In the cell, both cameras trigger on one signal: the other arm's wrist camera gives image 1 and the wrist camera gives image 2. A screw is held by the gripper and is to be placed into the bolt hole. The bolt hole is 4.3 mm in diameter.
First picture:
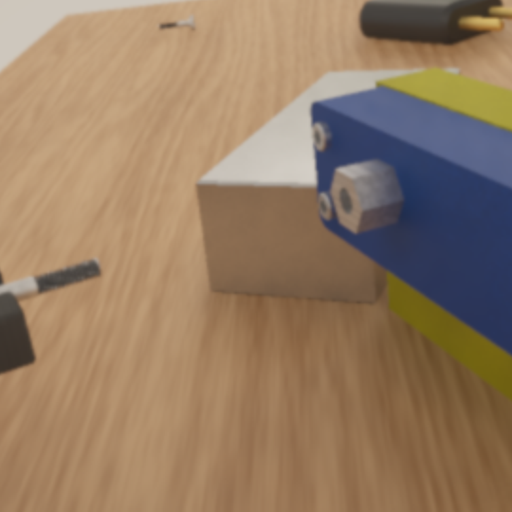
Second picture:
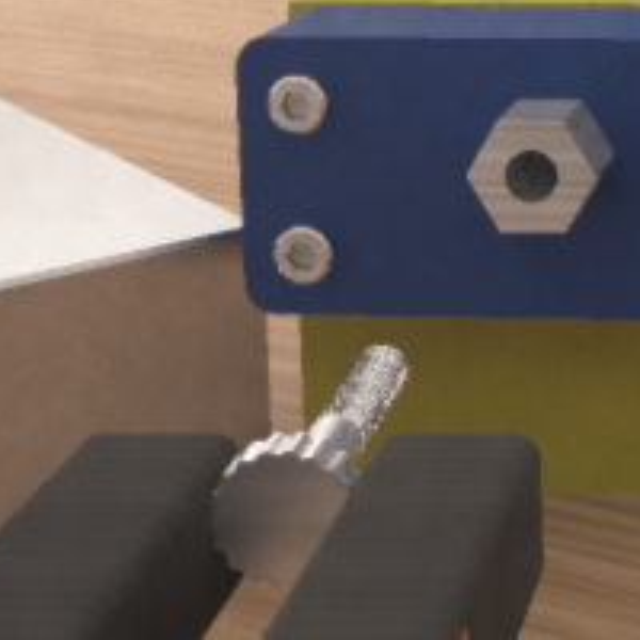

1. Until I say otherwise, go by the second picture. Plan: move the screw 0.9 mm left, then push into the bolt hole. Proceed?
Not yet. Tilt the screw's rear end 2.2° left, pivoting on its tip. Then make that move, and push it straight in.
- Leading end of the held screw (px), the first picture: [98, 266]
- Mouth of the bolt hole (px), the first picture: [345, 201]
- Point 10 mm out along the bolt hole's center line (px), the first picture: [286, 216]
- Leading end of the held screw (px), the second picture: [383, 368]
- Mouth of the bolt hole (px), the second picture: [531, 176]
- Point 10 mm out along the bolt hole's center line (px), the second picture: [499, 214]
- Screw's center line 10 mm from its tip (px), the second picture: [331, 446]
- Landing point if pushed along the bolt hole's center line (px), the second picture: [542, 177]
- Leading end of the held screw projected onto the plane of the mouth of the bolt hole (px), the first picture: [348, 203]
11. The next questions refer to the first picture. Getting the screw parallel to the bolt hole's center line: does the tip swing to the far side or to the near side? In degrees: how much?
1.3° to the near side
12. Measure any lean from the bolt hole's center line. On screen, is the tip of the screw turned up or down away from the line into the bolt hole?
up
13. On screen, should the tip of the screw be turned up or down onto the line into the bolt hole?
down
